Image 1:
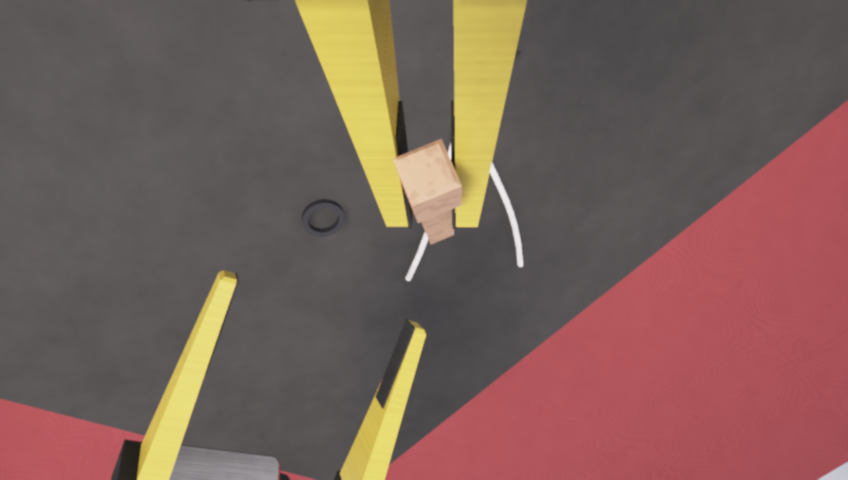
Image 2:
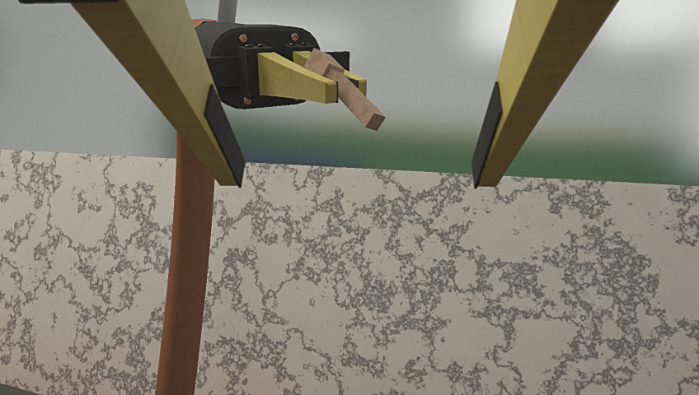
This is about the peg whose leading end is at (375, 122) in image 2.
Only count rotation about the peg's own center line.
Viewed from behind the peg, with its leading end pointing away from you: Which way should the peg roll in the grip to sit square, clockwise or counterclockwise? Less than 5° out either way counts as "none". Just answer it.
Clockwise
